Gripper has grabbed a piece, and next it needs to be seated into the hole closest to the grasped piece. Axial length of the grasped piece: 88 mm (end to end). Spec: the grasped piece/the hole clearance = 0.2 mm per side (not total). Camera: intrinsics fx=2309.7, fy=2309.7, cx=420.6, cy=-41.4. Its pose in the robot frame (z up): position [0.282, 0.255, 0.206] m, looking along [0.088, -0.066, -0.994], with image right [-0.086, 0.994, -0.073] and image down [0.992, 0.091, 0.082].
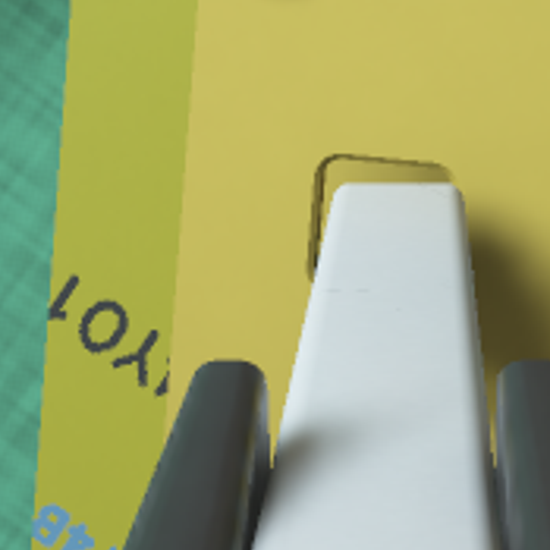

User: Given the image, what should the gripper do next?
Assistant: Tilt the piece's back end 4° to the left, pivoting on its tip. Roll it 5° clockwise, as seen from its back end. Move the piece 1.7 mm to the left. Then push it straight in.
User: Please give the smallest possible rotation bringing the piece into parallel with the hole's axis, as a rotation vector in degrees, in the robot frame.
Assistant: [4, 2, 0]
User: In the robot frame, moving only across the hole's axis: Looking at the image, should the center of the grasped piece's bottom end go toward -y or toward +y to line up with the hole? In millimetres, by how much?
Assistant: -y, 1.7 mm
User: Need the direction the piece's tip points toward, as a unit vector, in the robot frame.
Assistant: [0.03, -0.07, -1.00]
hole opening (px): (382, 229)
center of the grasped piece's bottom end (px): (398, 248)
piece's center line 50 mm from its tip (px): (389, 424)
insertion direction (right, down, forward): [0.07, -0.08, 0.99]
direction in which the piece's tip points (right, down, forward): [0.00, -0.06, 1.00]
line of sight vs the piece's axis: 11°
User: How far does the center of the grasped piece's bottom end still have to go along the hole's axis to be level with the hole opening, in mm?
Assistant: Hard to tell from nearly end-on: roughly 0 to 17 mm. A look from the side would settle it.
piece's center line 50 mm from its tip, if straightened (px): (320, 442)
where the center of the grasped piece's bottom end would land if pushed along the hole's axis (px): (404, 234)
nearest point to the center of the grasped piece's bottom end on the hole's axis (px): (376, 243)
